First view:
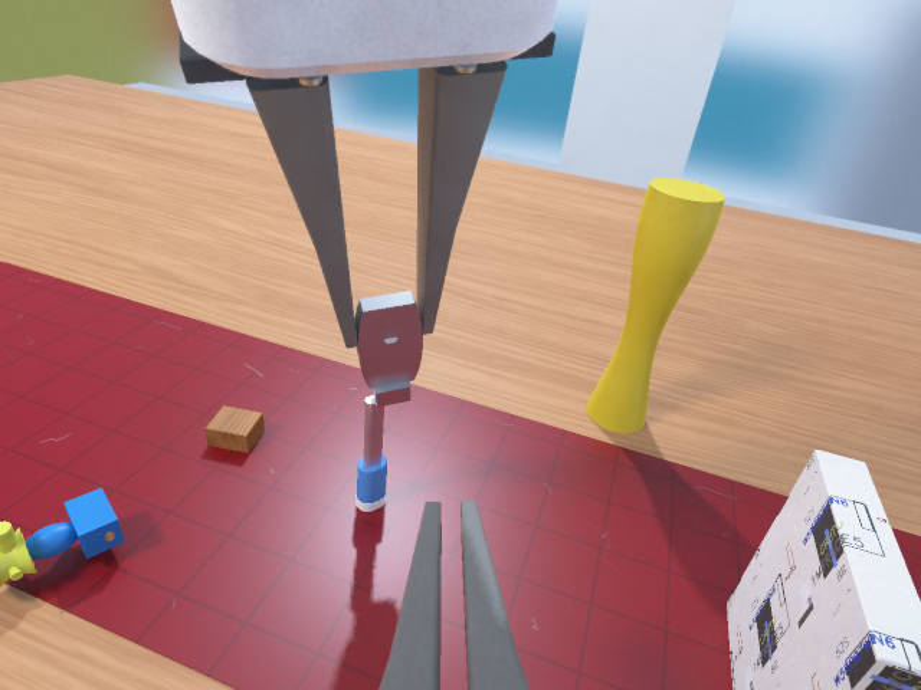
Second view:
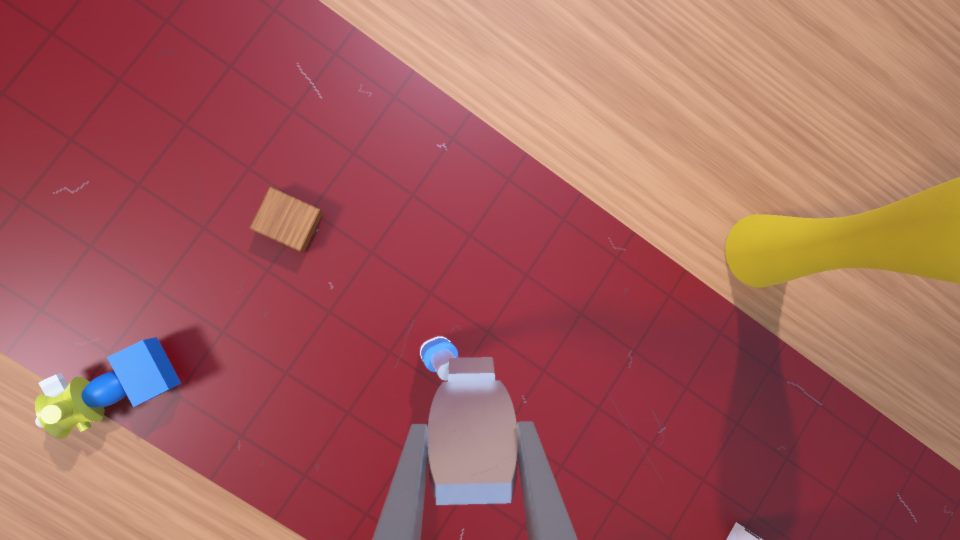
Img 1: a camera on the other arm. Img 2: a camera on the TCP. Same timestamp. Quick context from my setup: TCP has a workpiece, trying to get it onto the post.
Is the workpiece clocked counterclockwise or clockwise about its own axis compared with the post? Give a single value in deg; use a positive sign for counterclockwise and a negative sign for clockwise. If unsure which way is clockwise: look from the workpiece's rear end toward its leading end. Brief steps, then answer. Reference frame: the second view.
Across its leading end, its midline runs from (449, 372) to (493, 371)
Matched to the post, that would run from (450, 379) to (492, 365)
So it's rolled about 20° clockwise
So: -20
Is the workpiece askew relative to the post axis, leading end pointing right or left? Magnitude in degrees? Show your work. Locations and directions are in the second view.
Leading end at (471, 372)
50 mm back along its center line: (472, 462)
If it were straight, that would be at (497, 399)
The difference has a component of 22.6 px left
At about 3.72 px/mm, that's 22.6 / 3.72 = 6.1 mm
Its rear end leans asin(6.1 / 50) = 7° that way, so its leading end points right
So: Right, 7 degrees
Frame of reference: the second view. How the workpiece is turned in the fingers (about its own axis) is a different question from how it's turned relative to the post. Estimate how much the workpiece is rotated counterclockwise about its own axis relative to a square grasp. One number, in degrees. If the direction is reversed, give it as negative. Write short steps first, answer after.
Across its leading end, its midline runs from (449, 372) to (493, 371)
Square in the fingers, that would run from (449, 372) to (493, 371)
So it's rolled about 0°
So: 0
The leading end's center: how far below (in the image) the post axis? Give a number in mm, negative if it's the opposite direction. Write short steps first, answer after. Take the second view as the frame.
Leading end at (471, 372), post at (450, 370)
Gap along the axis ≈ 3.0 mm
Pushed straight on, it lands at (470, 371)
Its miss has a component of 1.4 px toward the bottom of the picture
Scale that way ≈ 2.86 px/mm
Offset = 1.4 / 2.86 = 0.5 mm
So: 0.5
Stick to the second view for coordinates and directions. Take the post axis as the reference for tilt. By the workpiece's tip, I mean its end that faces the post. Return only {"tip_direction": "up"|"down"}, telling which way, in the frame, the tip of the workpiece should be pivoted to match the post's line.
{"tip_direction": "down"}
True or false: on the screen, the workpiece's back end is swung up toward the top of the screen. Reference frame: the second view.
False
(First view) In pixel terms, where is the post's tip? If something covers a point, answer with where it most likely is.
(375, 399)
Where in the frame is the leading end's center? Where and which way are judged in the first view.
(391, 393)
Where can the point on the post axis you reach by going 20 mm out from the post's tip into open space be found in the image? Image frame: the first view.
(376, 361)
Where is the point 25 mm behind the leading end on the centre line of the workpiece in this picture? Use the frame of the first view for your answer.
(389, 360)
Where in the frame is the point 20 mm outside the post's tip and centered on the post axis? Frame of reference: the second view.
(457, 379)
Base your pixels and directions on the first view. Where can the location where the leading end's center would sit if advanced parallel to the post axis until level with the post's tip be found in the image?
(390, 398)
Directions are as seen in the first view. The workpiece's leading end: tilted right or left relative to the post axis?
Right
